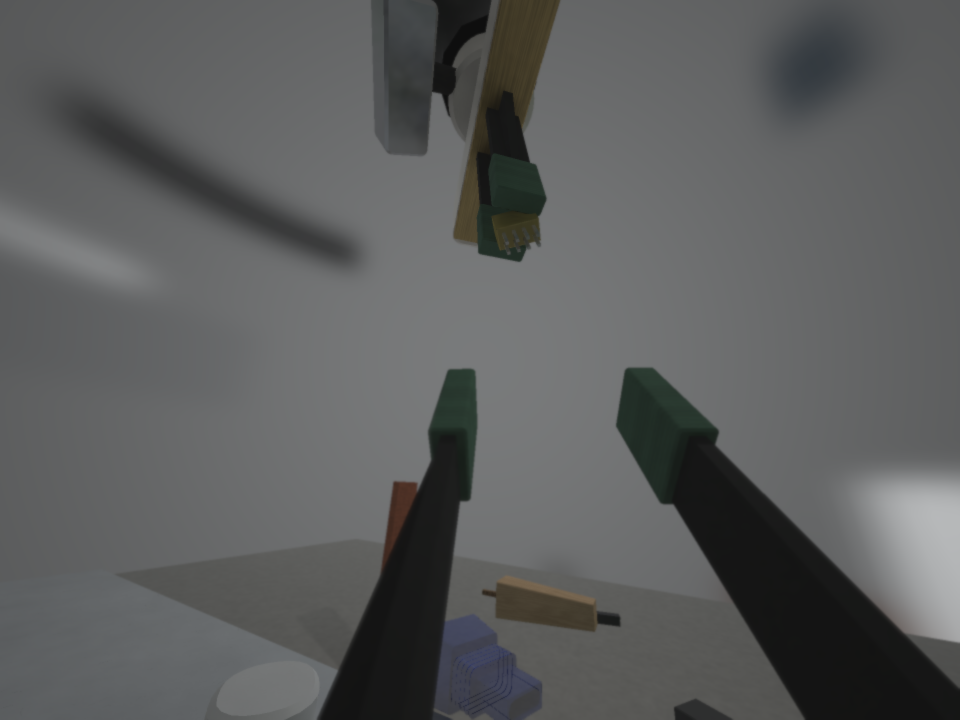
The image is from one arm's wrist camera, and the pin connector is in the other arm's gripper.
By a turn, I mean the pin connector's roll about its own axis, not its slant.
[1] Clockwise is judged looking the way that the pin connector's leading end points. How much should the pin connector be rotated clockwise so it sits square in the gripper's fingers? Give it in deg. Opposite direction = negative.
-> -25
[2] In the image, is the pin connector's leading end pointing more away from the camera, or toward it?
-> Toward
